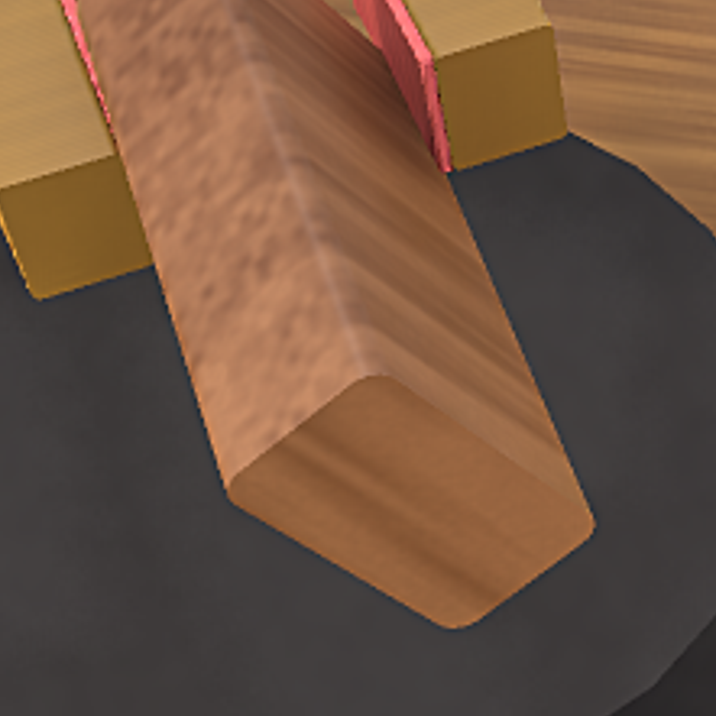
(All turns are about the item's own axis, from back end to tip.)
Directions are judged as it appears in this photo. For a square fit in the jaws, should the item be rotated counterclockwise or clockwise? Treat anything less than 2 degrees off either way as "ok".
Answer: clockwise

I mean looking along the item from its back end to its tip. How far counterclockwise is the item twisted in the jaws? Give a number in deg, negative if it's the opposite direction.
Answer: -31

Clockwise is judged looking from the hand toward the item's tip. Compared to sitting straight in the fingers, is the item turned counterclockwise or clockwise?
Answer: clockwise
